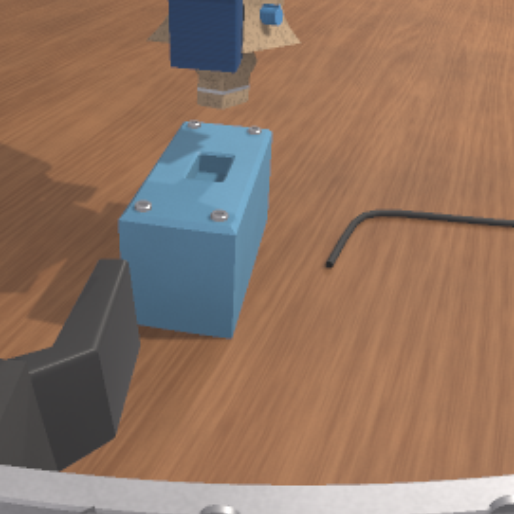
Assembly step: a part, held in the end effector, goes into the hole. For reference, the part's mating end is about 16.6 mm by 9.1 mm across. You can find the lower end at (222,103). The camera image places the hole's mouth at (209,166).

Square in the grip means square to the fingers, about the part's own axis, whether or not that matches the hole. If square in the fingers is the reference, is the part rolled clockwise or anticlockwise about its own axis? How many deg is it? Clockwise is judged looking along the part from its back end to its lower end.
Clockwise, 19°
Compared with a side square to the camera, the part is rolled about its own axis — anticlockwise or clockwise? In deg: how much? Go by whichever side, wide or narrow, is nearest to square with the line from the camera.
Clockwise, 29°
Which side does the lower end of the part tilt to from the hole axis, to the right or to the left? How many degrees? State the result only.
Left, 2°
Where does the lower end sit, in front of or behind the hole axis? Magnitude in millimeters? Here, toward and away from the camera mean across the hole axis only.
Behind, 9.1 mm
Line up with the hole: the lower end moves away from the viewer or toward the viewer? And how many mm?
Toward, 9.1 mm
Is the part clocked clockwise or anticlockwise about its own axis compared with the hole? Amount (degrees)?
Clockwise, 19°
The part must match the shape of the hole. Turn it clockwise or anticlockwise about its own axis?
Anticlockwise
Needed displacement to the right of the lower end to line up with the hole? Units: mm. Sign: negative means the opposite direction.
-3.6
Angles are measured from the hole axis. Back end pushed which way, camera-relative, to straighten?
Toward the camera.
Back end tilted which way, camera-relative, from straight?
Away from the camera.
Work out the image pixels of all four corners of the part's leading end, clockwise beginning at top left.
(197,105), (223,98), (247,101), (222,109)
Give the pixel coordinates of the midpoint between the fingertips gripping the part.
(226,33)
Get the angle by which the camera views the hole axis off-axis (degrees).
64°
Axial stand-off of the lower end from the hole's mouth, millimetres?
17.3 mm
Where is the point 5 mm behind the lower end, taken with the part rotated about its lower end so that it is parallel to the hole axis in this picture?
(223,88)
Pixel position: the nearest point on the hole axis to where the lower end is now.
(210,114)
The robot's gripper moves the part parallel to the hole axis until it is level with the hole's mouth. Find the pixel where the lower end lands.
(221,154)
